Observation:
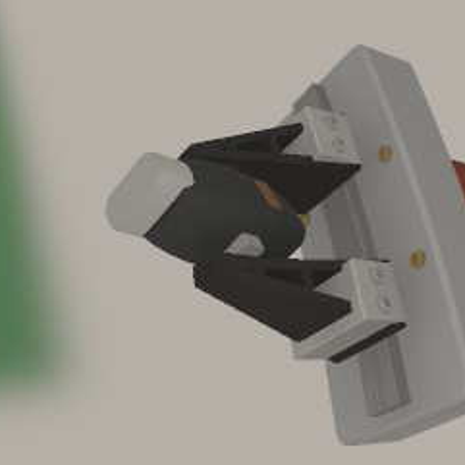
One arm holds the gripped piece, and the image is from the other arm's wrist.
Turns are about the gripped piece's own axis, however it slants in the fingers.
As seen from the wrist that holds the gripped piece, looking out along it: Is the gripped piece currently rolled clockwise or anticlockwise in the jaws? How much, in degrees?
Clockwise, 17.2°

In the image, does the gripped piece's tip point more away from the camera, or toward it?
Toward
